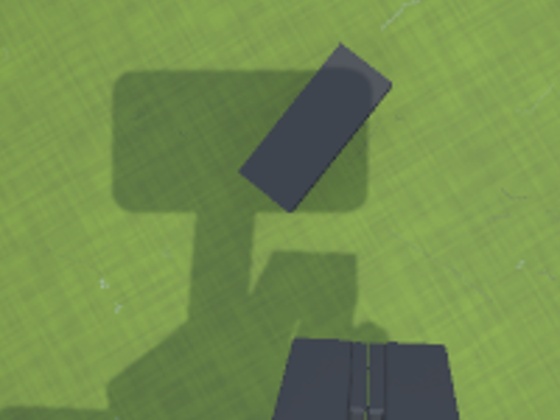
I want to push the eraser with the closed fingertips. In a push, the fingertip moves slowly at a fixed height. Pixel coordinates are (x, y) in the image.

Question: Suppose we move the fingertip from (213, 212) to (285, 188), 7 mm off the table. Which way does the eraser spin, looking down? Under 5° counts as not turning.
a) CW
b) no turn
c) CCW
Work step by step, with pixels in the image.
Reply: In the image, it goes mostly right.
The center of mass is at (316, 128).
The push's line passes below the center of mass.
Pushing right, below the center of mass, turns it counterclockwise.
Answer: c
